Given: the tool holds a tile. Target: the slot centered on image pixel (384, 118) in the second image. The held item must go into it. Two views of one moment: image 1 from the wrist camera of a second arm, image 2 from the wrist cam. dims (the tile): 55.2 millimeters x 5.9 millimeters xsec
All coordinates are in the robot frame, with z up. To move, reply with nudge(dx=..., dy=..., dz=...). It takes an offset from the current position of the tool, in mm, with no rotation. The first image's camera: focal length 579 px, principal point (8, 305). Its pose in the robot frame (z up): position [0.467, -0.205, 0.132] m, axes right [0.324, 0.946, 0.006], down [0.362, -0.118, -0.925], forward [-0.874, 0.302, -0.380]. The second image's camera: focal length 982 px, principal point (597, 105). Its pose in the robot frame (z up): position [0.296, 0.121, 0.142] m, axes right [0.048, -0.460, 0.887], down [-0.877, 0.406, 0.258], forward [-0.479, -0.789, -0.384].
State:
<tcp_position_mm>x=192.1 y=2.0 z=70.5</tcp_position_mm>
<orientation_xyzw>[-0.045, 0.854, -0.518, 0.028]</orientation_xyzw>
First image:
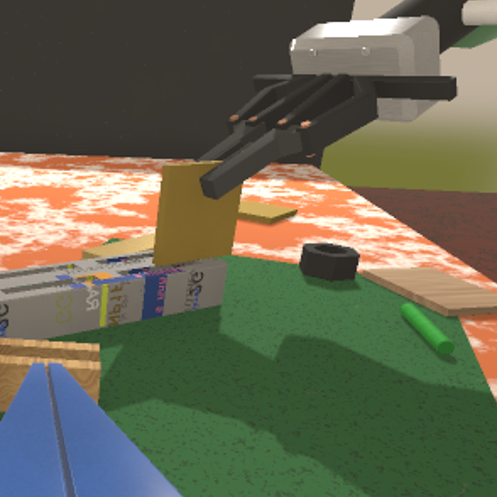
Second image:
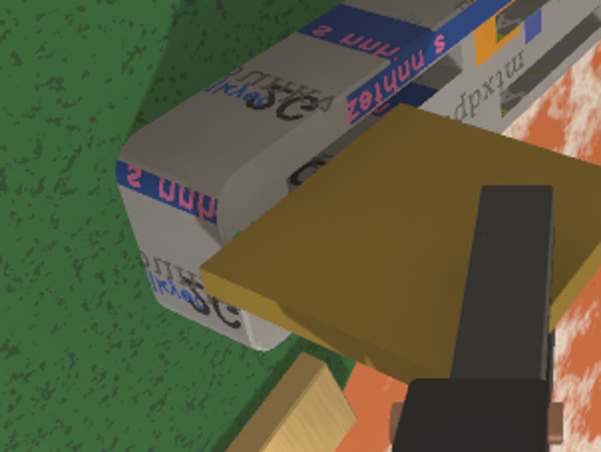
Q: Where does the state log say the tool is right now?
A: x=192.1 y=2.0 z=70.5
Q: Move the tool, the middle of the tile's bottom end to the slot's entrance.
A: nudge(dx=2.9, dy=-24.0, dz=-1.8)
